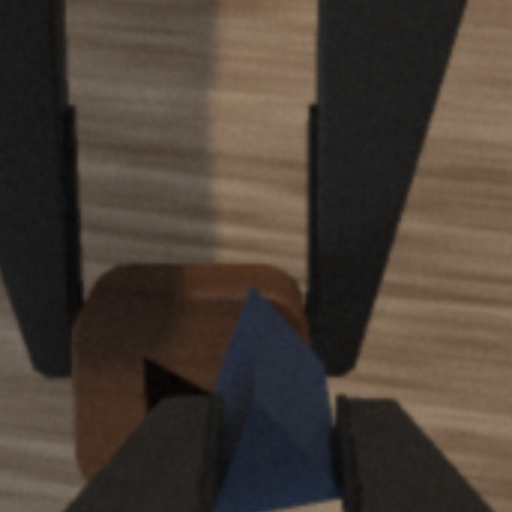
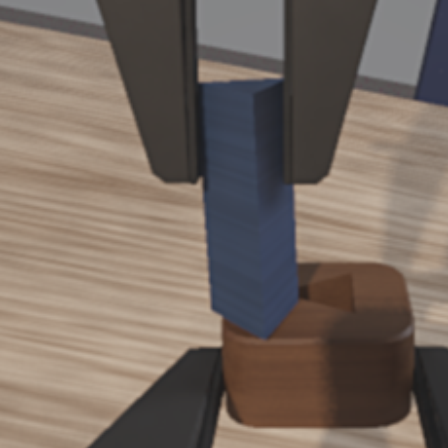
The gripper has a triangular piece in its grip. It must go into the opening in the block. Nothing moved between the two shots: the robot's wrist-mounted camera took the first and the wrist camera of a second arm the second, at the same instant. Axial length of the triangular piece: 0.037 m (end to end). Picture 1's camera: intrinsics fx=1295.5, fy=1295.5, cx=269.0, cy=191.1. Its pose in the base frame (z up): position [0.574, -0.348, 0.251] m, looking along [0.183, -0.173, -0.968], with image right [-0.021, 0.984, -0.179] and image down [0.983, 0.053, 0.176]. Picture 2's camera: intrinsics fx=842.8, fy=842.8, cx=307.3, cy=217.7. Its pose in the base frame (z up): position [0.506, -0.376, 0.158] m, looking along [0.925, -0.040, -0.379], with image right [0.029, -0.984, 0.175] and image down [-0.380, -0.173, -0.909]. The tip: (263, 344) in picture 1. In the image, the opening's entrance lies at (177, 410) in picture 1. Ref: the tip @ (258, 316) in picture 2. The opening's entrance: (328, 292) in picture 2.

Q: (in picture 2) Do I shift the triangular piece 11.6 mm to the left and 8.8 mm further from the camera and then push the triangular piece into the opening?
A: No. That move goes the wrong way. Swing the triangular piece's tail end 4 degrees nearer to the camera, pivoting on its tip. Twist it 19 degrees anticlockwise, as seen from its tail end. Move the triangular piece 11.6 mm to the right and 8.8 mm further from the camera. Then push it straight in.
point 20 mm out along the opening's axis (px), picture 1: (166, 470)
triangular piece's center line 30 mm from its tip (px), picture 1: (268, 443)
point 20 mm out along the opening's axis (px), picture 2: (327, 181)
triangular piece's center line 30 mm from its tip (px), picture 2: (248, 133)
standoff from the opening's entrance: 0.4 mm
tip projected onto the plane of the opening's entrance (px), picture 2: (258, 319)
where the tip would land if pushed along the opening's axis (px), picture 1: (263, 343)
